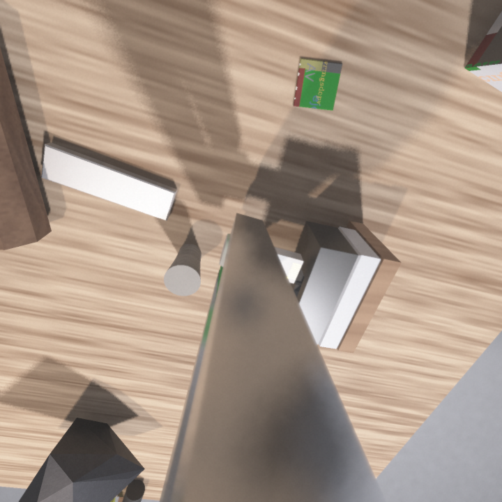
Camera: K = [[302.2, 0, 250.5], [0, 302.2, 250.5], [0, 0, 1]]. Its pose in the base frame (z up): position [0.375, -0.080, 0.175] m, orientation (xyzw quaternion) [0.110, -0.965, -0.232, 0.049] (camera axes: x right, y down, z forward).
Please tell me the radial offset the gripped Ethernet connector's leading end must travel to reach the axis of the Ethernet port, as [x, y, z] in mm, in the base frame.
[0.0, 7.5, 0.1]
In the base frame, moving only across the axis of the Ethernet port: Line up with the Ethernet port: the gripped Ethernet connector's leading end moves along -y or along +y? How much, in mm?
7.5 mm +y
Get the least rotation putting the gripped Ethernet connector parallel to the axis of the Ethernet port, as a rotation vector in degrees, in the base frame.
[0, -1, 4]
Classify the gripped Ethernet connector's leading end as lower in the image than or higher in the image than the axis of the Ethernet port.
Higher
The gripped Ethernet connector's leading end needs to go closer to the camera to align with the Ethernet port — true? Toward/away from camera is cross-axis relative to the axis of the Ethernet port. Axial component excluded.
No
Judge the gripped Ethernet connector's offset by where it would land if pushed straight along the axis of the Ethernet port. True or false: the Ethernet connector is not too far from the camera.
True
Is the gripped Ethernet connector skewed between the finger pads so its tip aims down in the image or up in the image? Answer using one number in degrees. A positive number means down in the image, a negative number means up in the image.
0
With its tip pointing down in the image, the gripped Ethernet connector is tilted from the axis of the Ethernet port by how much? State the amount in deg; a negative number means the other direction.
4
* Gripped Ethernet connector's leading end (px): (297, 268)
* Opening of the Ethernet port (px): (298, 284)
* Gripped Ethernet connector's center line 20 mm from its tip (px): (254, 257)
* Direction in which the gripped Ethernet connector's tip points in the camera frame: [0.95, 0.26, 0.15]
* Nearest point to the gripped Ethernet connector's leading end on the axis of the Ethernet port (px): (292, 282)
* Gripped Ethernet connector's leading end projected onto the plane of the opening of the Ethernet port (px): (303, 269)
